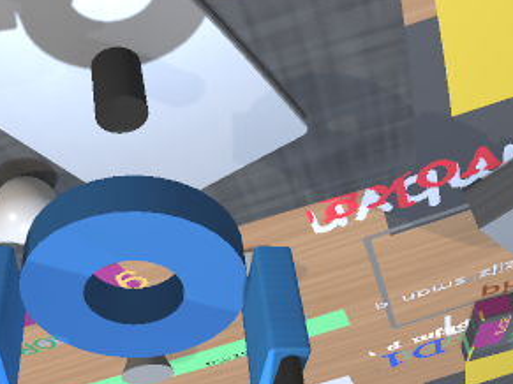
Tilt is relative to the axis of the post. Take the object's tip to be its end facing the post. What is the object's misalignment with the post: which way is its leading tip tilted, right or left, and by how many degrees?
Right, 5 degrees

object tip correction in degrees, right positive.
-5

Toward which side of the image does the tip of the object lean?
Right

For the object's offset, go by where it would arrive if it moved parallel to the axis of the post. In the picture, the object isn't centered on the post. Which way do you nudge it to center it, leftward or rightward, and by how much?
Rightward, 1 mm

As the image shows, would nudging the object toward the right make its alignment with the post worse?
No

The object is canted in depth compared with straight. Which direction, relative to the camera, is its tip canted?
Away from the camera

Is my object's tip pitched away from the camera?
Yes.

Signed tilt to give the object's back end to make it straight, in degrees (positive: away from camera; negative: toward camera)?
+10°

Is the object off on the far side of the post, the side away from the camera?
No

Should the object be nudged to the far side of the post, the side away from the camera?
Yes

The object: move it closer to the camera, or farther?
Farther
